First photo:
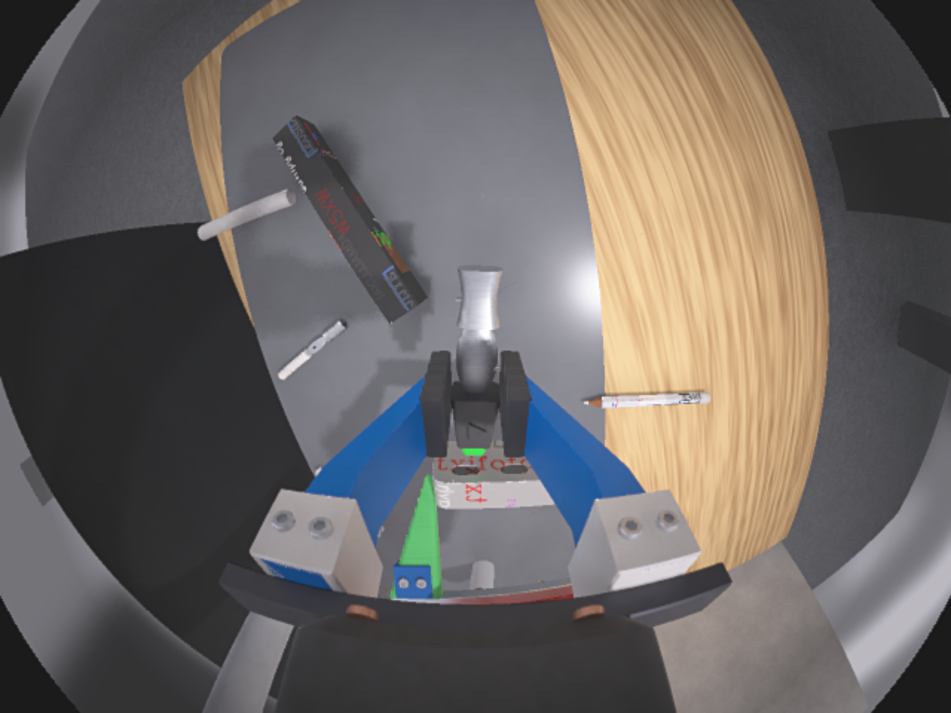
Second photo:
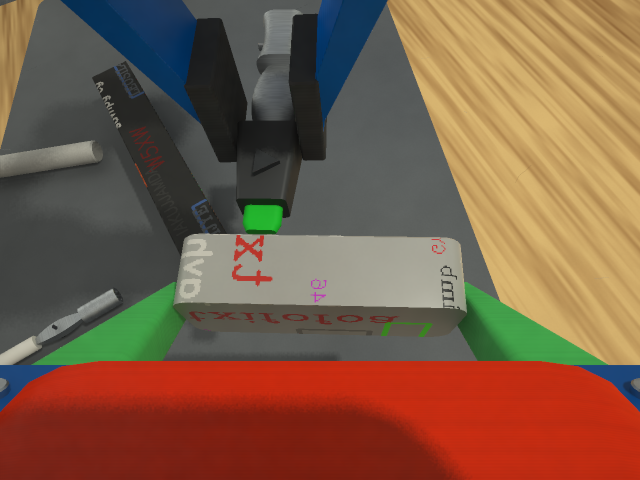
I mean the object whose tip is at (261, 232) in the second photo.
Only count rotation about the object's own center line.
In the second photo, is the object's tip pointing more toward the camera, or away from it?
Toward
